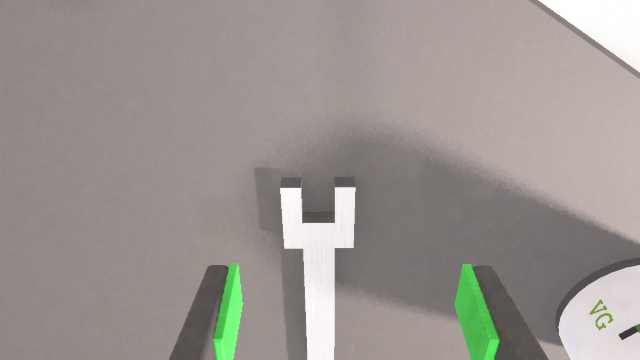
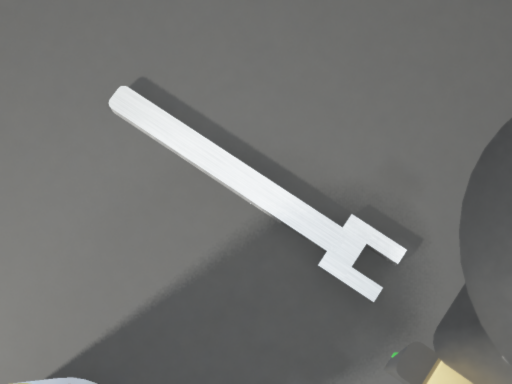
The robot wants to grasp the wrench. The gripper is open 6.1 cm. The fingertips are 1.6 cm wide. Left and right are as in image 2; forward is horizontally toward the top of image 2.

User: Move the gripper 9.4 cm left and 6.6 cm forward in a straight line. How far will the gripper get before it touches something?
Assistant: All the way
